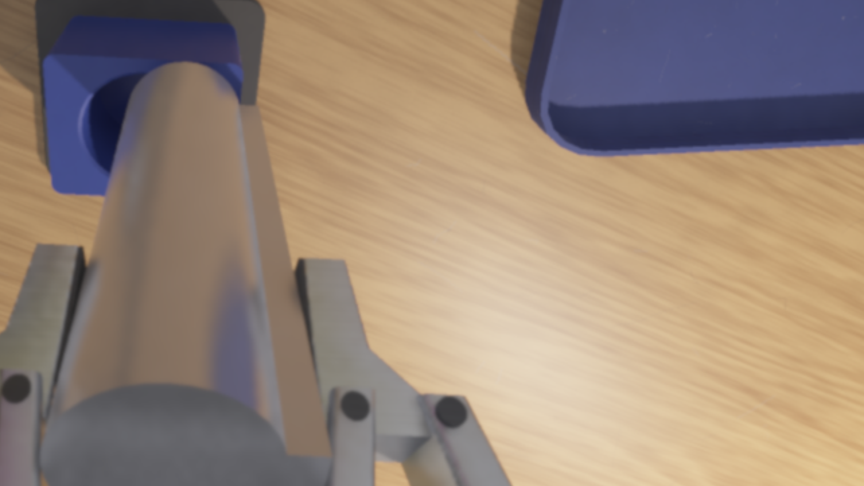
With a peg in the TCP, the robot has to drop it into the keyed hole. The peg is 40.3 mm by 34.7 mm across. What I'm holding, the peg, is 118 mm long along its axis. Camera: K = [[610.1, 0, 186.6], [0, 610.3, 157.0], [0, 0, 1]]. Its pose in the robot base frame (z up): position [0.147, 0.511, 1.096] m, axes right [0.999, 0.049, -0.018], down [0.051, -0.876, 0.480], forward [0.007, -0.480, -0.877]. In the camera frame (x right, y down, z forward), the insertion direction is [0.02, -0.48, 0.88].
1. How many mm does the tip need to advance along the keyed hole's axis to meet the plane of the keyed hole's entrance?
1.9 mm

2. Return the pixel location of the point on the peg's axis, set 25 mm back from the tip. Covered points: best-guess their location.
(181, 153)

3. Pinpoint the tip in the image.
(183, 115)

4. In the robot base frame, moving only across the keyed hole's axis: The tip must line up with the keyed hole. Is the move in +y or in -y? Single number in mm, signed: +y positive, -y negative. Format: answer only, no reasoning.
-7.8

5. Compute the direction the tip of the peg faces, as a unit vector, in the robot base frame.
[0.00, 0.00, -1.00]

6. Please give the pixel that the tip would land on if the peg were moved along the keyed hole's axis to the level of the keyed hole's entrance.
(183, 112)

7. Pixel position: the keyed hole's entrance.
(142, 132)

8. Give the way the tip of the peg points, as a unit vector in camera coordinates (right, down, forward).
[0.02, -0.48, 0.88]

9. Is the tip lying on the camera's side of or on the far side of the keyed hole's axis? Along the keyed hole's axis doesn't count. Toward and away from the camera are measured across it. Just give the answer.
camera's side

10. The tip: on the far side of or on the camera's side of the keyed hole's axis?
camera's side

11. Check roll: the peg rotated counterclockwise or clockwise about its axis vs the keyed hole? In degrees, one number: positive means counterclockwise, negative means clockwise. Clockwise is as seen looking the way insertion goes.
0

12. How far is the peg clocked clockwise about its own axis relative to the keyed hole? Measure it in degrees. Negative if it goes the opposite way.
0

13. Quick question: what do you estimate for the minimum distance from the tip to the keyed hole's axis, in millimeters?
15.0
